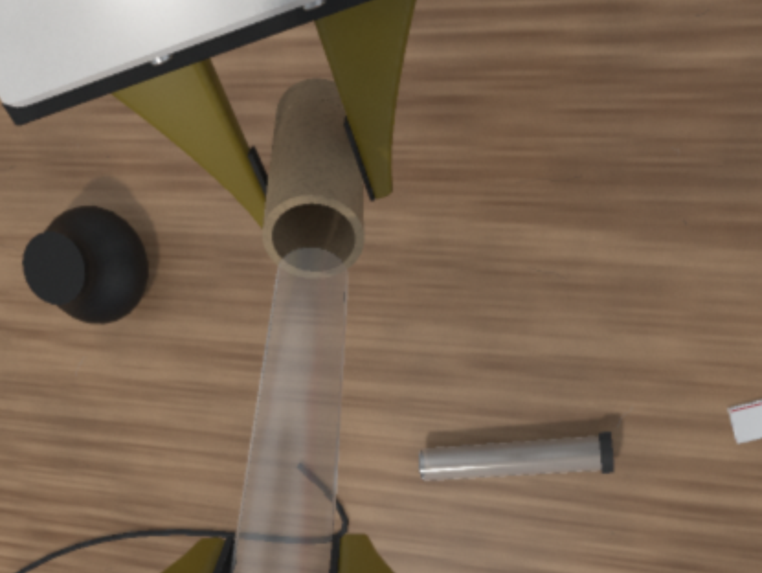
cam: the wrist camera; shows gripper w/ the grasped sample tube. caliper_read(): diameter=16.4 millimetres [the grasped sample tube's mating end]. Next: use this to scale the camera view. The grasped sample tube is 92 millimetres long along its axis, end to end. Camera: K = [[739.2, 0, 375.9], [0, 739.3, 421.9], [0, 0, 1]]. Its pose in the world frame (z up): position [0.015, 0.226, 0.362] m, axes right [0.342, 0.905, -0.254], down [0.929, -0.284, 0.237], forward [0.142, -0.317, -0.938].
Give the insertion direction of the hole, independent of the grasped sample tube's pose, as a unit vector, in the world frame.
[-0.64, 0.00, -0.76]
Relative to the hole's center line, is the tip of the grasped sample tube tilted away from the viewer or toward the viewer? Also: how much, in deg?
Away, 1°
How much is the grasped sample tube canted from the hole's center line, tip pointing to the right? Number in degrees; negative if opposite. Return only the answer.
+2
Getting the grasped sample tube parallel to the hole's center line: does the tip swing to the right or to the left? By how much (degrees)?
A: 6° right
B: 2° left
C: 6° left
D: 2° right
B
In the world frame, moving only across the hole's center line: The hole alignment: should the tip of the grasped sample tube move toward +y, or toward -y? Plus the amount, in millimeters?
+y, 1.1 mm
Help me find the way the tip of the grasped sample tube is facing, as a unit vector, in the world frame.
[-0.61, 0.02, -0.79]
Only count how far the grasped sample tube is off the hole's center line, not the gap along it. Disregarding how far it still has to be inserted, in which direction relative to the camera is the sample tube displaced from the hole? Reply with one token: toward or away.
away
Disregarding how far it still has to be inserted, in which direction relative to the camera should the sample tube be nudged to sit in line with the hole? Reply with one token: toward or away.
toward
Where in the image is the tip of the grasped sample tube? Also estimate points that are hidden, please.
(313, 274)
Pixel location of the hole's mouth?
(313, 239)
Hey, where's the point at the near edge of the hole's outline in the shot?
(315, 203)
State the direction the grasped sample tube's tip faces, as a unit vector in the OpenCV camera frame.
[0.01, -0.76, 0.65]
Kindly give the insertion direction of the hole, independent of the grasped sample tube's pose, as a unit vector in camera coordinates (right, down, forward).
[-0.03, -0.78, 0.63]
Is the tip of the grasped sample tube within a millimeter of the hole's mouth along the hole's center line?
No
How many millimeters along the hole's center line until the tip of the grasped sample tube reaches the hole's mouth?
9.6 mm
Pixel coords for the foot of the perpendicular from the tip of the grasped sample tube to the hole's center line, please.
(312, 265)
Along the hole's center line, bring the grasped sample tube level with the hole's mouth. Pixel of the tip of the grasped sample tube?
(314, 247)
